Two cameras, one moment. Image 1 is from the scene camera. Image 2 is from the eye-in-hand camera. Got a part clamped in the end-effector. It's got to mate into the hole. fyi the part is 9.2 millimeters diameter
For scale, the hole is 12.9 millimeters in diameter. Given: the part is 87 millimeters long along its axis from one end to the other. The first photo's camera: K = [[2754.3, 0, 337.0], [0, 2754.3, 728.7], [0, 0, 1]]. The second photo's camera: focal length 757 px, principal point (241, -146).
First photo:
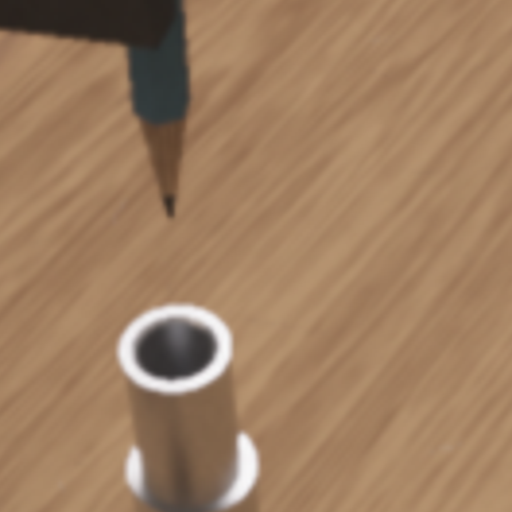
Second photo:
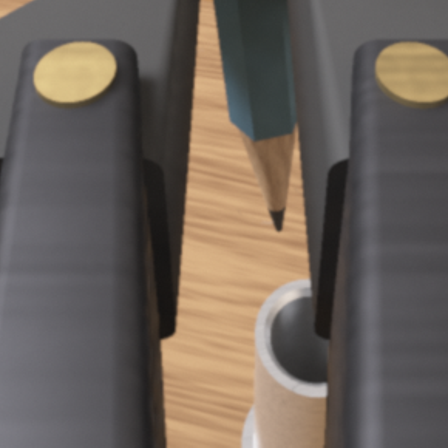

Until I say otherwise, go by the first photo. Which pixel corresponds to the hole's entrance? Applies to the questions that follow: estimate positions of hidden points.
(175, 348)
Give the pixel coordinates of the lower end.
(170, 216)
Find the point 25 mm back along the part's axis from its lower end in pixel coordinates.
(159, 83)
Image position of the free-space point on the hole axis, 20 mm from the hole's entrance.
(163, 260)
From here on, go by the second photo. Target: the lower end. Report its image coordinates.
(278, 229)
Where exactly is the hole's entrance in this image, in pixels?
(313, 334)
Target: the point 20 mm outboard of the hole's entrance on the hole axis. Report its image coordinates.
(319, 242)
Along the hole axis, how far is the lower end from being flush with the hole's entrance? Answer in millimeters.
24 mm
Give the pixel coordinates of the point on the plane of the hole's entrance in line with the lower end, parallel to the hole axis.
(275, 339)
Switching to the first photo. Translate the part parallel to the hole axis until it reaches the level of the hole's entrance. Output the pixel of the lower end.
(184, 321)
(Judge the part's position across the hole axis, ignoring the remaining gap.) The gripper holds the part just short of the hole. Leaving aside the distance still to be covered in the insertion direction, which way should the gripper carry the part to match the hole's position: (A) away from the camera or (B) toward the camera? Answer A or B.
B
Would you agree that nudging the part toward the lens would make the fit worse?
No
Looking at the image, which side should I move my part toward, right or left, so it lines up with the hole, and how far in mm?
Left, 2 mm
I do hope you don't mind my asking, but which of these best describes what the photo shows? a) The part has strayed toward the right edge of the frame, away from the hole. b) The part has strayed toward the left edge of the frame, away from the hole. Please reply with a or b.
a
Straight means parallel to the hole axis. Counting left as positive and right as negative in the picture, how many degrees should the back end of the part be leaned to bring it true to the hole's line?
2°
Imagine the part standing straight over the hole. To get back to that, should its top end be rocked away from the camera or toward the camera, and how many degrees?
Toward the camera, 5 degrees.
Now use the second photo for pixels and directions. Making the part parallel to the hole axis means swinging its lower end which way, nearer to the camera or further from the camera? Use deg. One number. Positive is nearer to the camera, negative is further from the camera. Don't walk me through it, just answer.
1
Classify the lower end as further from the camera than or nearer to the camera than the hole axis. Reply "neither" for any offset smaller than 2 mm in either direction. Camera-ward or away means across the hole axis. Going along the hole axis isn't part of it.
neither
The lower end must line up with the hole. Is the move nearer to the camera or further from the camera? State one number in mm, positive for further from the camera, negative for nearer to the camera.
1
